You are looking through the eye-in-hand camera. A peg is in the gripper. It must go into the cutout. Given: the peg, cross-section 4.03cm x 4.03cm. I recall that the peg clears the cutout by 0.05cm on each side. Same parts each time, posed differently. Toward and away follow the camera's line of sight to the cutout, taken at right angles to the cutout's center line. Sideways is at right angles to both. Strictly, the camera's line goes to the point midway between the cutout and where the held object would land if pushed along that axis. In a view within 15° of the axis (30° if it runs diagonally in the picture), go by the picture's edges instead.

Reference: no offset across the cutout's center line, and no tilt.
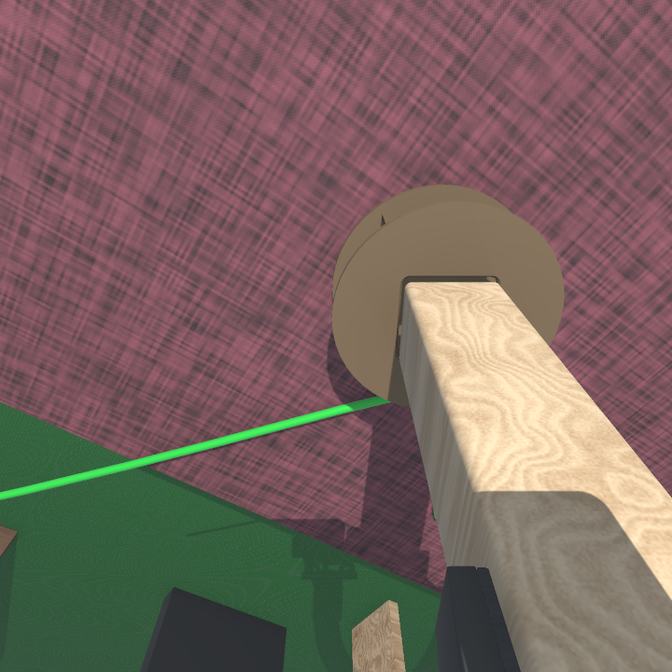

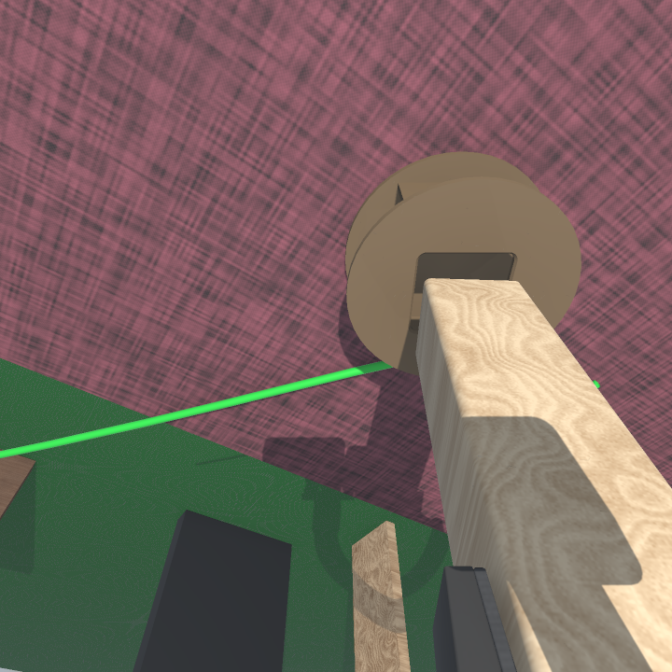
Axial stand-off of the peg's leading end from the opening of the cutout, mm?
10 mm

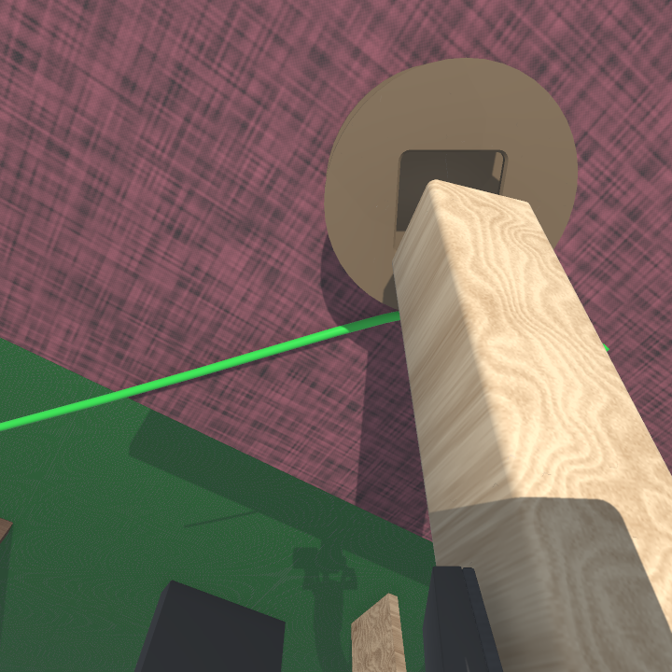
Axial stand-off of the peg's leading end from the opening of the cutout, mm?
17 mm

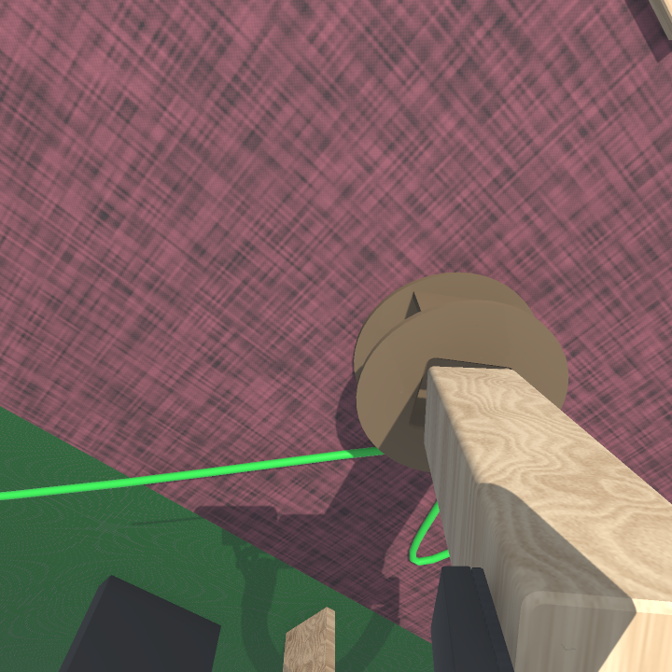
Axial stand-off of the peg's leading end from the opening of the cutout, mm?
9 mm

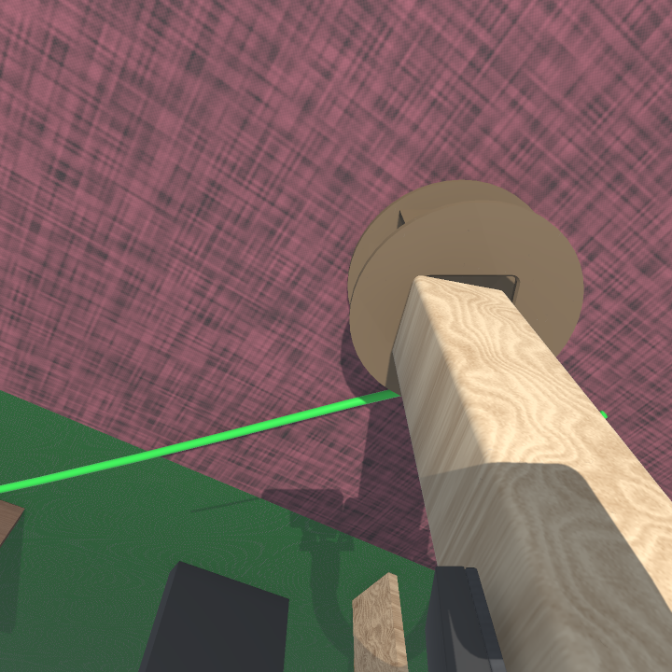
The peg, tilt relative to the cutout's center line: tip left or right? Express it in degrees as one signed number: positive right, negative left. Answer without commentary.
-1
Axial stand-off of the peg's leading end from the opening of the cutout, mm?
2 mm

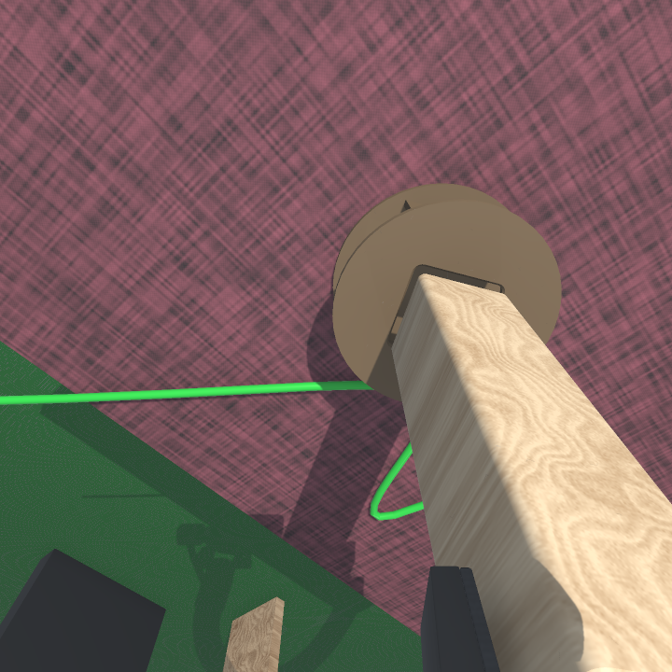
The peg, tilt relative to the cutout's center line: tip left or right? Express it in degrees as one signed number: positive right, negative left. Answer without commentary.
0
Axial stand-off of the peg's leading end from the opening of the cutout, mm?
6 mm

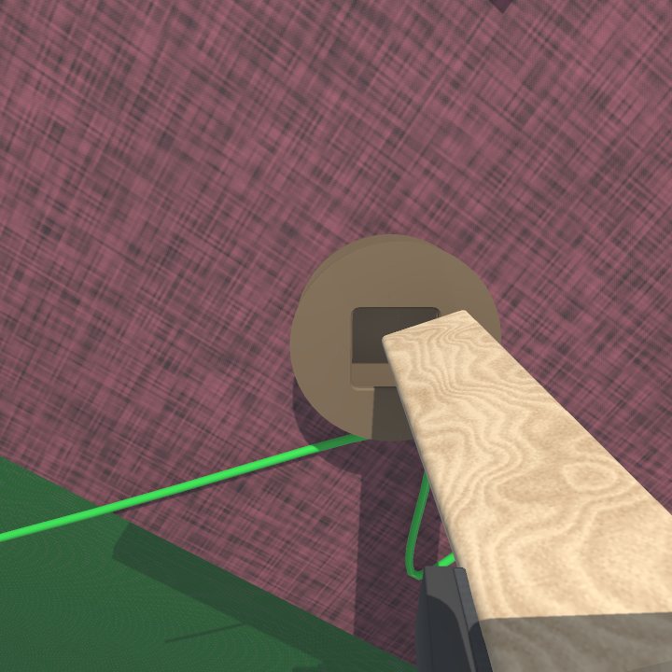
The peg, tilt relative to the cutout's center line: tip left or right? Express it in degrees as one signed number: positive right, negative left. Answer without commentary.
0
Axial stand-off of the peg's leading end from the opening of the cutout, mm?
13 mm

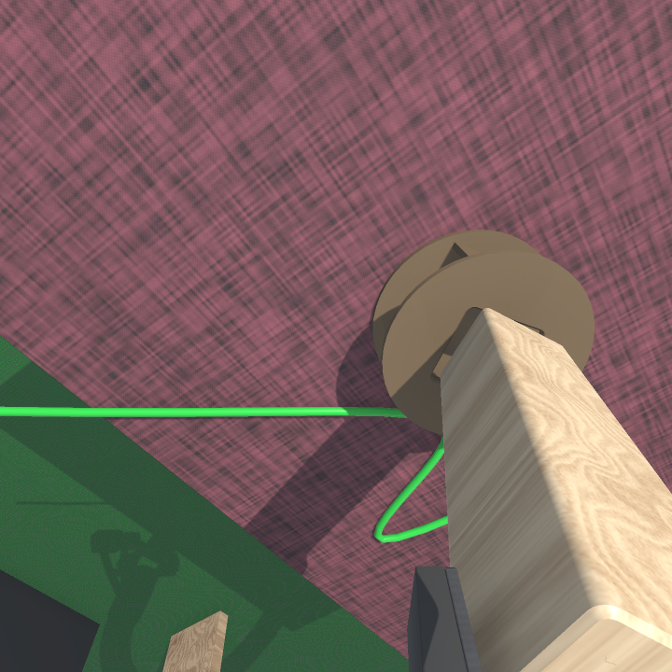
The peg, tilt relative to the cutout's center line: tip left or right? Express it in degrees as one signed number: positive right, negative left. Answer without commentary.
7
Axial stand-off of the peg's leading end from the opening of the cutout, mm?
12 mm
